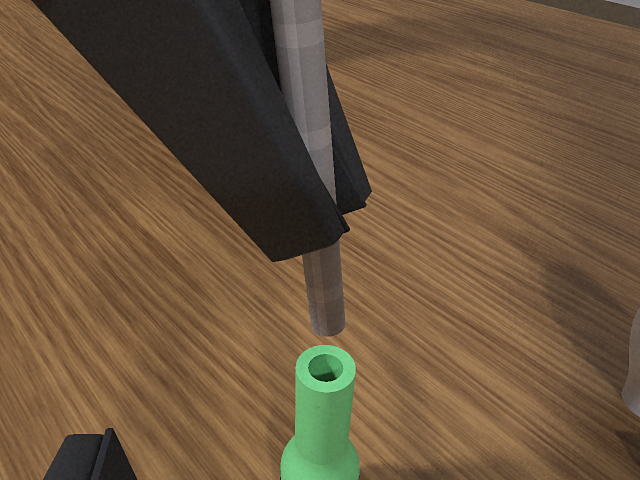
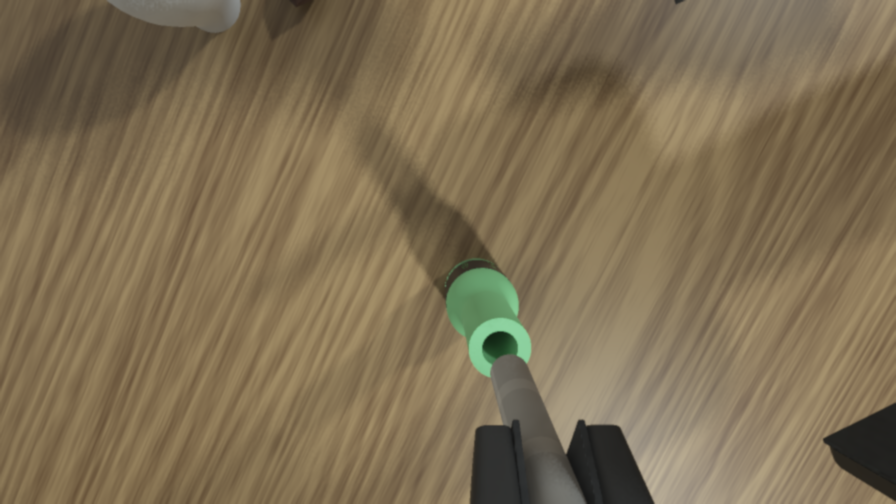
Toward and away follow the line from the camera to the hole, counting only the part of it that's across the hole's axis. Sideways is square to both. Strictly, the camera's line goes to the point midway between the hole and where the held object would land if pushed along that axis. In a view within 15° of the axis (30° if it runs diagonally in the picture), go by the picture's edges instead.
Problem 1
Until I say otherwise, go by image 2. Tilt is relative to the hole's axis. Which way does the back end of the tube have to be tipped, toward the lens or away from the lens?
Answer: Toward the lens
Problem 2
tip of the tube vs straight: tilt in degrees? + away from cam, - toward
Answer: -6°
